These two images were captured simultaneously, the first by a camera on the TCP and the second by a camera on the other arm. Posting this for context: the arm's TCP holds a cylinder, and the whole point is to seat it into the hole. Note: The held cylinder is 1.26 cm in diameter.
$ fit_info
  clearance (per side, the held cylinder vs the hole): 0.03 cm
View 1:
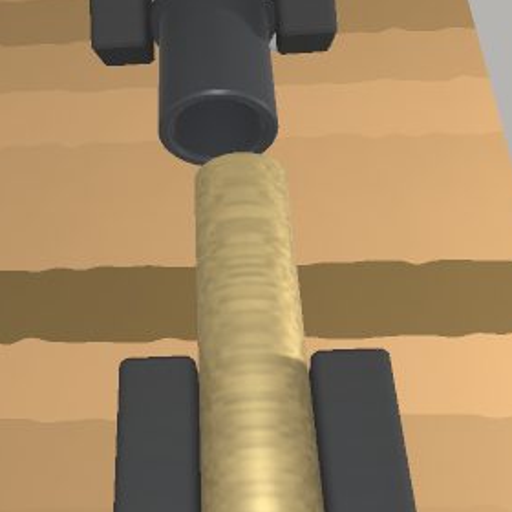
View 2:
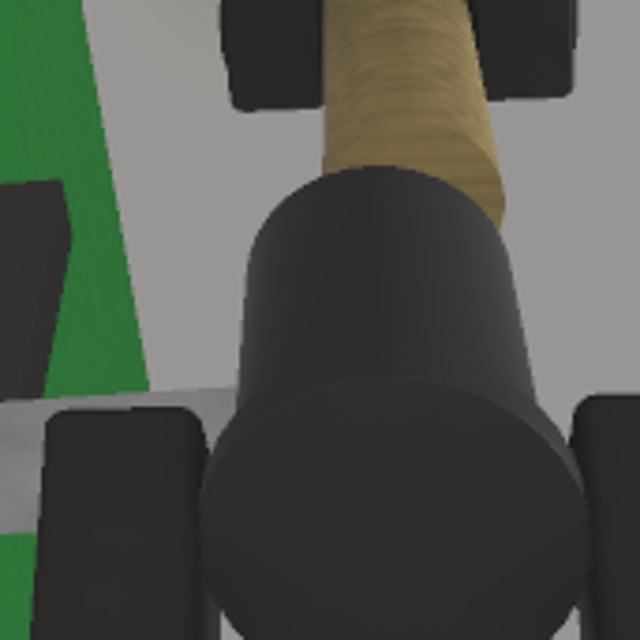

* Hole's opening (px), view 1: [218, 132]
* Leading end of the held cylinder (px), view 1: [240, 180]
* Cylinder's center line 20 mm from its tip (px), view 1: [249, 314]
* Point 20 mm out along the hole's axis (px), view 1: [223, 253]
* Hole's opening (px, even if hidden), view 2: [377, 280]
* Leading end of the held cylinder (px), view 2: [413, 204]
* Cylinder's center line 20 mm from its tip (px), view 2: [401, 78]
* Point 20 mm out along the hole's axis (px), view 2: [369, 137]
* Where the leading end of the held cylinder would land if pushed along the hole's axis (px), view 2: [419, 266]
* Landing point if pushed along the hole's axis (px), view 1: [237, 135]
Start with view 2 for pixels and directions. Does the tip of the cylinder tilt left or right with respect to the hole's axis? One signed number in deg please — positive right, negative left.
0
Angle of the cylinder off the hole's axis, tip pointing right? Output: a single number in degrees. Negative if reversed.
0
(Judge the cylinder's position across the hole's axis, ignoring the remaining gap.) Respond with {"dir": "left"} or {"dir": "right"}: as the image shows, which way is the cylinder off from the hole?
{"dir": "right"}
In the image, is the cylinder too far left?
No
